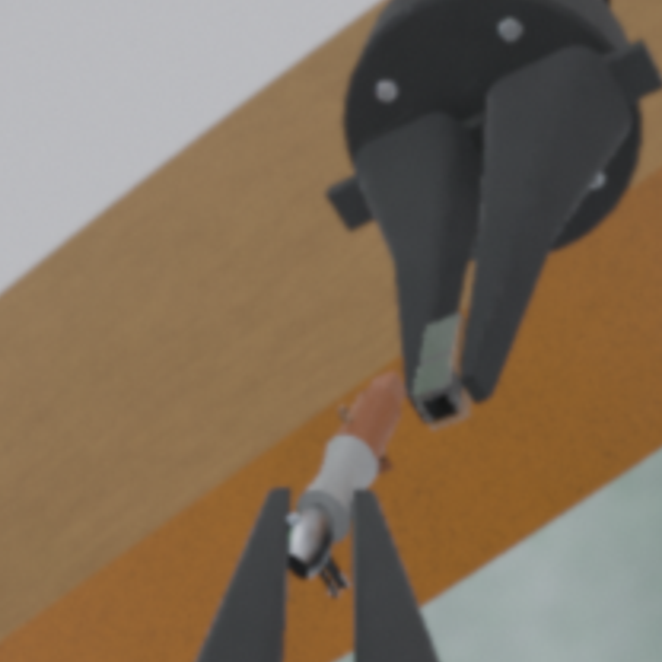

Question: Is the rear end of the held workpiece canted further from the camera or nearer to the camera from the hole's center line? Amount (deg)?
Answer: nearer, 6°
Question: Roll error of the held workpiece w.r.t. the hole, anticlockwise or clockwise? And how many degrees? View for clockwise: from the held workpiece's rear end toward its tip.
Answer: Hard to tell from this view: probably between 19° clockwise and 18° anticlockwise. I'd look again from closer, or from another side.
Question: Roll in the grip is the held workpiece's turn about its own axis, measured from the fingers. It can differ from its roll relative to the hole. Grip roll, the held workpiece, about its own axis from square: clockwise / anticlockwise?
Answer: anticlockwise
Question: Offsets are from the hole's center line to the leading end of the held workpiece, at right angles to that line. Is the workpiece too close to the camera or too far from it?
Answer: Too close
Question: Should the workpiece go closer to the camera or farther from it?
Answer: Farther
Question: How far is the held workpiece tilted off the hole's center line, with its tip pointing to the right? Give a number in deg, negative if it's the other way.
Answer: 7
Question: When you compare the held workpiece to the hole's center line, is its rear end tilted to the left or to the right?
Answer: left
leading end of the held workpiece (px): (390,384)
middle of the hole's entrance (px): (440,408)
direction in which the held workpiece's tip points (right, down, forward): [0.30, -0.48, 0.82]
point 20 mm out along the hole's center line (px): (426,483)
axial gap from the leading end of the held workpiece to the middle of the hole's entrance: 0.5 mm
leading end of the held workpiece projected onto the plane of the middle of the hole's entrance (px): (391,382)
